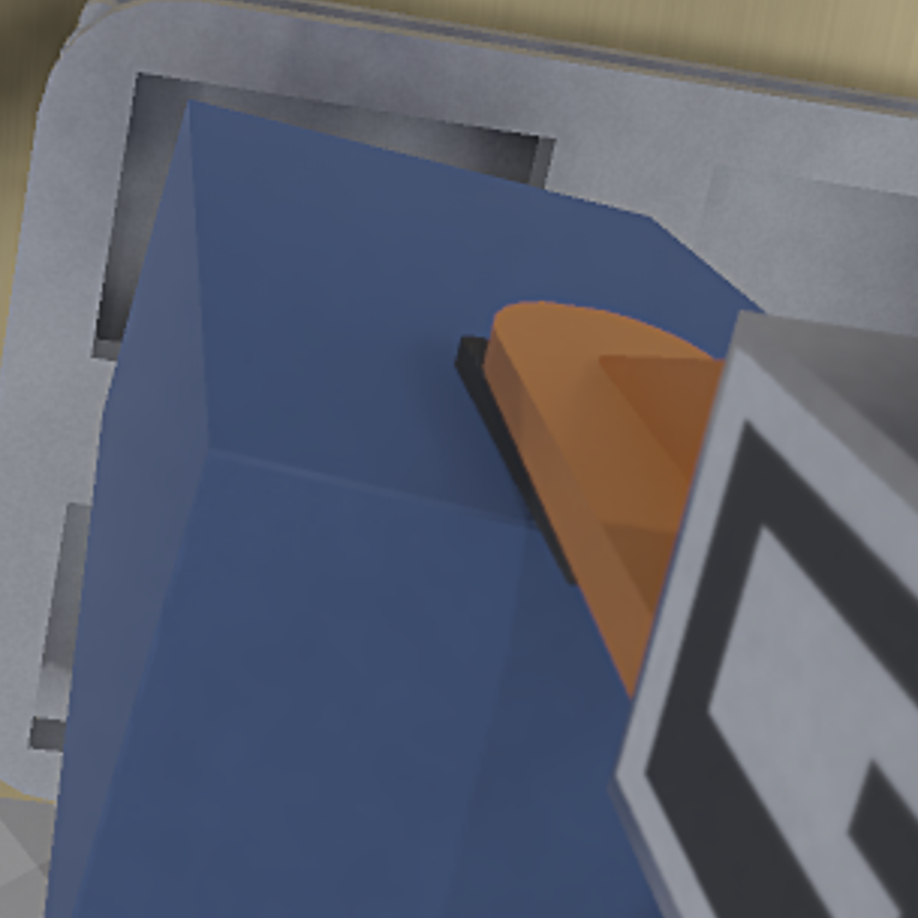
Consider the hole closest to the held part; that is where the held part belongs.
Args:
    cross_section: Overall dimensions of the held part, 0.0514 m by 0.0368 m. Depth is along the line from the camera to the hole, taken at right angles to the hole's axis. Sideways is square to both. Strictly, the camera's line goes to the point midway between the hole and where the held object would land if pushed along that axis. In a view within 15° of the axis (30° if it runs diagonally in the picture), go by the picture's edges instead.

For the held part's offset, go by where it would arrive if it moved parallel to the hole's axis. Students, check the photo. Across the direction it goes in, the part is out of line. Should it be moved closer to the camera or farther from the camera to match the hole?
Closer
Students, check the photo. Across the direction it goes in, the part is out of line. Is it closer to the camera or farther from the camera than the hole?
Farther
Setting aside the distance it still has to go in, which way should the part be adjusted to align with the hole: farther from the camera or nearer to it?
Nearer
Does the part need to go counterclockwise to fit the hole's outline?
Yes
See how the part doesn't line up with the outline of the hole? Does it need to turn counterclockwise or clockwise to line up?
counterclockwise
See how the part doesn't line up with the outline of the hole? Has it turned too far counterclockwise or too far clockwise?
clockwise
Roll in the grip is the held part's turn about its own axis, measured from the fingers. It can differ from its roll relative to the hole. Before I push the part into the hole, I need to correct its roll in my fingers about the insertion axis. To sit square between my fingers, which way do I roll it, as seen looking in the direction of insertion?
Counterclockwise
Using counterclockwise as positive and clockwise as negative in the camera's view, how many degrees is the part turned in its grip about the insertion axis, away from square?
-5°
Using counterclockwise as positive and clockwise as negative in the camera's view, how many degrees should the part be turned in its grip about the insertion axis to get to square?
+5°
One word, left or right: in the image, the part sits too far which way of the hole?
right
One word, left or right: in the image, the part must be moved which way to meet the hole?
left
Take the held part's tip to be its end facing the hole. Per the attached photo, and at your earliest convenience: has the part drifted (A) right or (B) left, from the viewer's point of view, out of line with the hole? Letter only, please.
A
